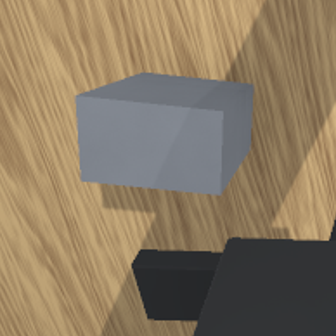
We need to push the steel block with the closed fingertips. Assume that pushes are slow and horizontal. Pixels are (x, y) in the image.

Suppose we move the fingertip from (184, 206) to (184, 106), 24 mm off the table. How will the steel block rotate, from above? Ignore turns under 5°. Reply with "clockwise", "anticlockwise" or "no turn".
no turn
